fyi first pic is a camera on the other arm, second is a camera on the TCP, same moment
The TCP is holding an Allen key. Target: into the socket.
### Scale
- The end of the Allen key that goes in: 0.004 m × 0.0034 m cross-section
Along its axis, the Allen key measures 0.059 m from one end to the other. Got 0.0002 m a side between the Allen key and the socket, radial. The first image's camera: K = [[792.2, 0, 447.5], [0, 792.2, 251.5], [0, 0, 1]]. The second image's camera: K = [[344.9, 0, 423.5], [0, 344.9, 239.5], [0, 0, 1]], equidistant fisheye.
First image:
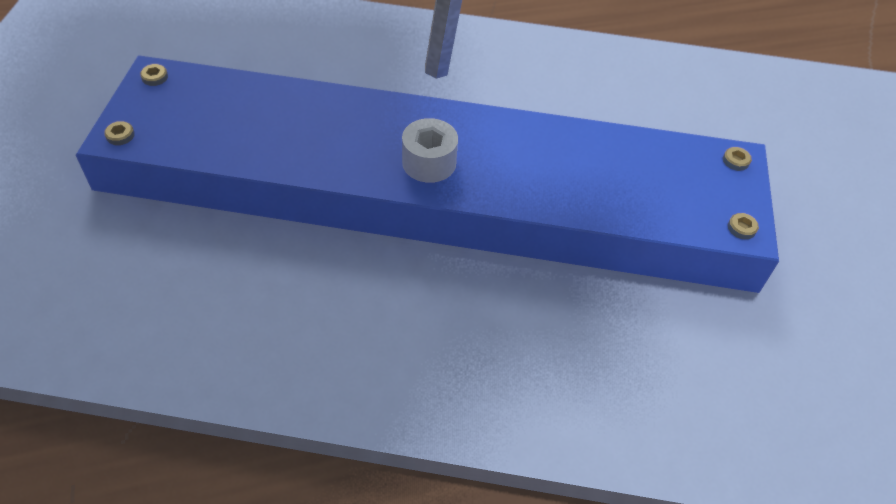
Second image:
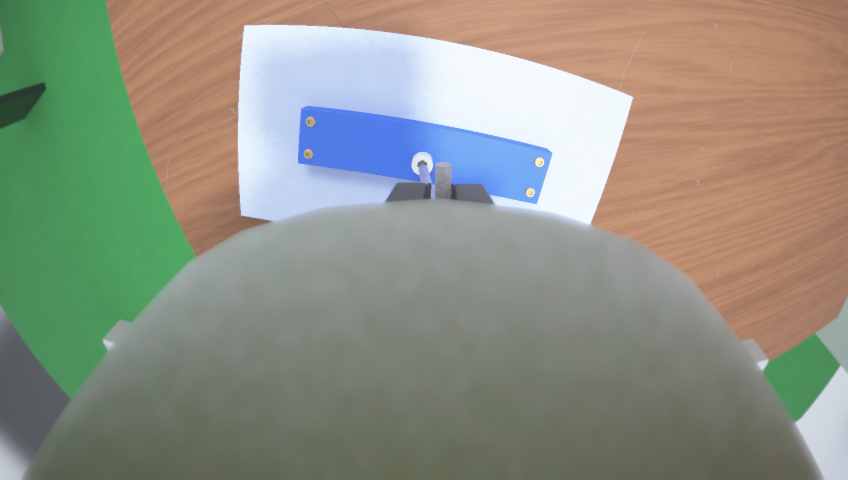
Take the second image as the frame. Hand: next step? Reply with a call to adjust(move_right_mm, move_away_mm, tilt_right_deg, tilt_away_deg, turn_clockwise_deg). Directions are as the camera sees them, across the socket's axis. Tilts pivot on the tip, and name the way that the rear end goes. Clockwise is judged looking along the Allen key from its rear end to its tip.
adjust(-0.4, 2.2, -6, -1, 10)

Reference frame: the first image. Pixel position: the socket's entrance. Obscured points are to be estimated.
[430, 137]

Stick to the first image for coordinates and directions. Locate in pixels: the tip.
[436, 71]

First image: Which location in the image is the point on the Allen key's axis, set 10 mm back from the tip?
[445, 16]

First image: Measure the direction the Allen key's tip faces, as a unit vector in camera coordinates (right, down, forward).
[-0.15, 0.59, 0.80]

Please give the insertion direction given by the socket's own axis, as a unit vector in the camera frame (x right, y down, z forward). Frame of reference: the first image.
[-0.04, 0.61, 0.79]

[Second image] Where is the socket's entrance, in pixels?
[422, 165]

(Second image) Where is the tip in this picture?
[422, 168]

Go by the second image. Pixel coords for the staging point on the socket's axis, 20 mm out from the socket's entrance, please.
[420, 180]

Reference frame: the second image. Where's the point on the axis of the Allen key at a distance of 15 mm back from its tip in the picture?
[426, 182]

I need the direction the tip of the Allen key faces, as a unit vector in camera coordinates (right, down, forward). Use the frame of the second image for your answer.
[-0.08, -0.50, 0.86]

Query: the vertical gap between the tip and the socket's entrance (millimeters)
11.9 mm

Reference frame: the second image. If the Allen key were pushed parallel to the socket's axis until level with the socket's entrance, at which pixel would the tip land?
[423, 160]

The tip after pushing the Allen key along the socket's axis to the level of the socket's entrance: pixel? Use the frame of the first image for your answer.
[433, 128]
